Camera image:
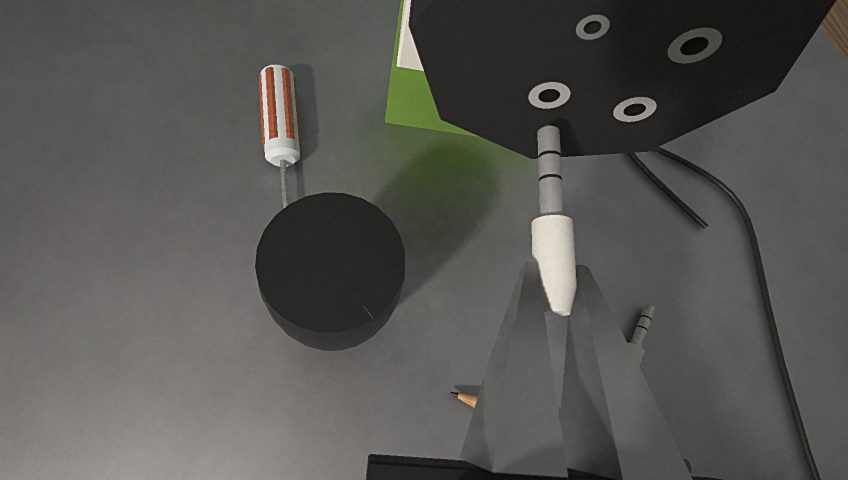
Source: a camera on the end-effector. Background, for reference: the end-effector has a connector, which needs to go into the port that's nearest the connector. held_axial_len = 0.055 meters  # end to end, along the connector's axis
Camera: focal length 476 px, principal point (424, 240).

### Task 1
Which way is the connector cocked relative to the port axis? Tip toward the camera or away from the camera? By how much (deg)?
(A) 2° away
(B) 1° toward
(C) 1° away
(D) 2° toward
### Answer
D
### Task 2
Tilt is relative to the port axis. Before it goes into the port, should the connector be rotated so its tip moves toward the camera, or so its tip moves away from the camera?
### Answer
It should be rotated so its tip moves away from the camera.
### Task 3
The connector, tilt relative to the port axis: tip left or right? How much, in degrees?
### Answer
0°
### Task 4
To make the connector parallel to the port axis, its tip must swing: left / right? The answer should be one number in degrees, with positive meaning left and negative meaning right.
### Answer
0
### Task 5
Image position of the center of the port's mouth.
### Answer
(549, 95)
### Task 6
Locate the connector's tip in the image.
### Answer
(548, 129)
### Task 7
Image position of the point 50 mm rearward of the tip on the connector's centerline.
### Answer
(554, 293)
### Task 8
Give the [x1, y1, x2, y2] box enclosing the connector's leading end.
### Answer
[540, 125, 556, 133]
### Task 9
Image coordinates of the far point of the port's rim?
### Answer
(549, 102)
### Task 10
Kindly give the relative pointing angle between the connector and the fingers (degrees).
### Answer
2°
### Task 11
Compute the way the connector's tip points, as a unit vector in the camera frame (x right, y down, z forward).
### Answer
[0.05, -0.94, 0.33]
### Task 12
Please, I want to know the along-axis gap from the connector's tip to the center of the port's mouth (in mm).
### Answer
12 mm
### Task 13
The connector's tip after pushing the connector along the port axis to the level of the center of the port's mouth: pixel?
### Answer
(547, 96)
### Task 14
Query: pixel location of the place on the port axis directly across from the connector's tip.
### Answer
(550, 128)
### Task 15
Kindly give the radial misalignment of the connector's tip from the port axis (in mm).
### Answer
1 mm
